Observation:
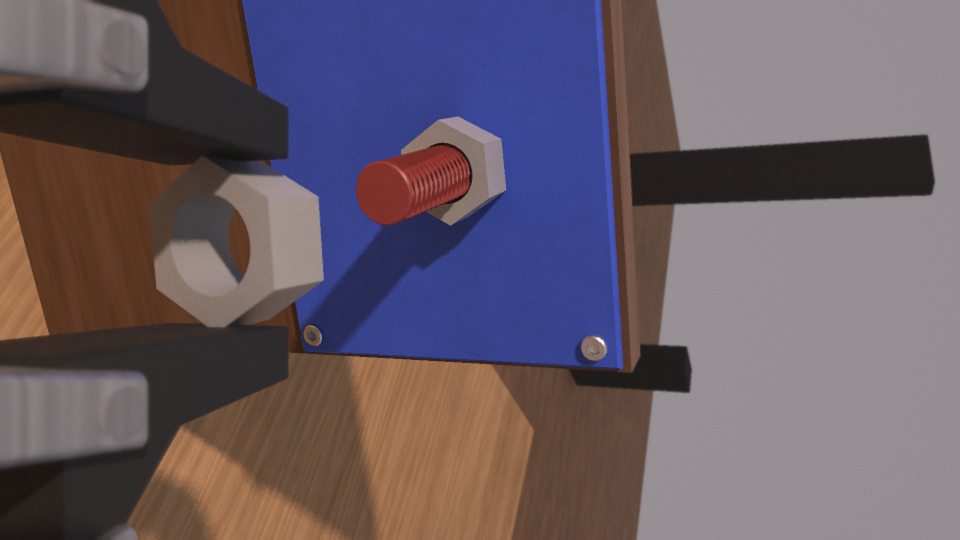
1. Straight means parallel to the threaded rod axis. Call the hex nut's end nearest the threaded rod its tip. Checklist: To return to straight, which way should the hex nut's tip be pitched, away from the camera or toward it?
The tip should be pitched 2.5° toward the camera.
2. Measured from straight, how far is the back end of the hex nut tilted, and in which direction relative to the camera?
2.5°, toward the camera
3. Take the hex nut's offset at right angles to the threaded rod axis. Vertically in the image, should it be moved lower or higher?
Higher
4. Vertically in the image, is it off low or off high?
Low
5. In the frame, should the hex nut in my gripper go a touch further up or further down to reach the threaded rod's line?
up
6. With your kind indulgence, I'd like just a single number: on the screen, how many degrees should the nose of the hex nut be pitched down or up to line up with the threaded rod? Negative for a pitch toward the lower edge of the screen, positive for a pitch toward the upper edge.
+8.8°
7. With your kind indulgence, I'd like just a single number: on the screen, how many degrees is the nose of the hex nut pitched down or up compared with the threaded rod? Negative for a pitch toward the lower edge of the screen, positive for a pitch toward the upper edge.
-8.8°
